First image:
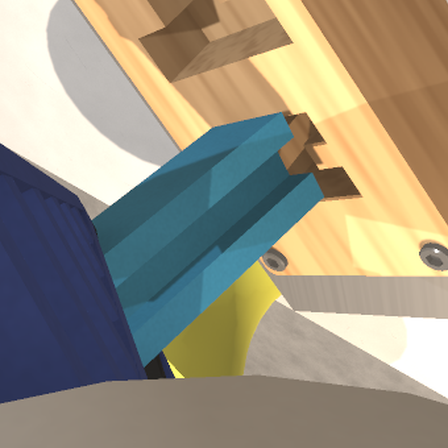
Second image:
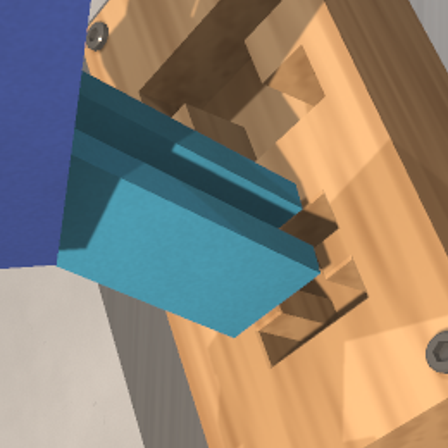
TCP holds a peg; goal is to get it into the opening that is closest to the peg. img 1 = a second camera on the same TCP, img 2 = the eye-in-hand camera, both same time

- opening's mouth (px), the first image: (291, 161)
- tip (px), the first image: (266, 160)
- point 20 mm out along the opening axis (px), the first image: (241, 226)
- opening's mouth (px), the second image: (295, 280)
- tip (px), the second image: (264, 261)
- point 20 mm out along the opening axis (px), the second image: (208, 255)
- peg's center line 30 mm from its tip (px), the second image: (121, 195)
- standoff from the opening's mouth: 4.2 mm
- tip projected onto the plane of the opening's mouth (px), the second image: (281, 266)
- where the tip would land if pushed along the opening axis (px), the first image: (276, 147)
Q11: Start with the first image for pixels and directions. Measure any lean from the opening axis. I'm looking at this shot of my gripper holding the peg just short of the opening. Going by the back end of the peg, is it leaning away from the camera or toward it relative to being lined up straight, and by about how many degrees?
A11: Toward the camera, 5°
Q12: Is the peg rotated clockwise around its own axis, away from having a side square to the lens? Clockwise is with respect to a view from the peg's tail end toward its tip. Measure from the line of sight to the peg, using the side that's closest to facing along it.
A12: yes
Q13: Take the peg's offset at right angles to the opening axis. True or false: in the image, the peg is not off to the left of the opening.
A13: False
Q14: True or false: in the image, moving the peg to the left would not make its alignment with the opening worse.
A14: False
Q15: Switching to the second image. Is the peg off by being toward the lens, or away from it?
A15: Away from the lens, 3.9 mm.
